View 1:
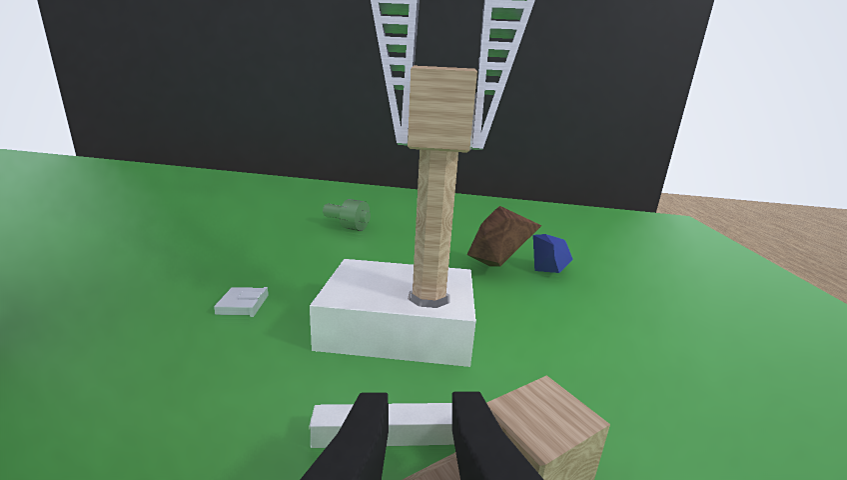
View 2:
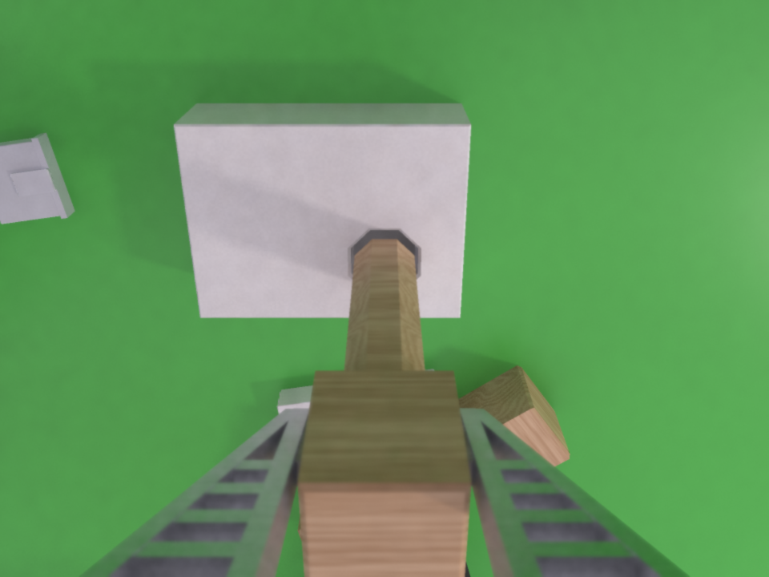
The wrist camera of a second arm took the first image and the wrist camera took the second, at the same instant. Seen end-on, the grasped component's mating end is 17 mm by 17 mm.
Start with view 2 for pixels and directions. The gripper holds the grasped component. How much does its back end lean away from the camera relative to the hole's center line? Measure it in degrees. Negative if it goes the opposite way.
0
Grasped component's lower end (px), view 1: [429, 291]
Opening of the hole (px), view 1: [429, 296]
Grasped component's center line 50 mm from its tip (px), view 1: [436, 195]
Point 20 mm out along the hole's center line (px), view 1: [431, 261]
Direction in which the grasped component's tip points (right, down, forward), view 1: [-0.05, 0.94, 0.33]
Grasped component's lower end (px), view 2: [384, 266]
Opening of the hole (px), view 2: [384, 262]
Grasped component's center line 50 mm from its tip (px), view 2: [384, 362]
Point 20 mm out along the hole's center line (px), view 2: [384, 294]
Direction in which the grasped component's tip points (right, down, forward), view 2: [0.00, -0.45, 0.89]
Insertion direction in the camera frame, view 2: [0.00, -0.45, 0.89]
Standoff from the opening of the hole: 2.9 mm
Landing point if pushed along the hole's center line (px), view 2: [384, 262]
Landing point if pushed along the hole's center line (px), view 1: [429, 296]
